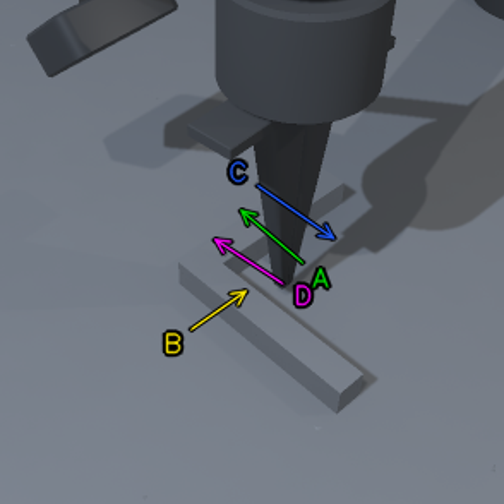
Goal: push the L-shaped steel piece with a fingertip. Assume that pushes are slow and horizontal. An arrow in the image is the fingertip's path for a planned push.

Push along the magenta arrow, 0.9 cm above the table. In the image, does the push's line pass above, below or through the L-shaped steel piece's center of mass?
Through it

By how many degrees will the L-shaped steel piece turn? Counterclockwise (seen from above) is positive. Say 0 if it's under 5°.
0
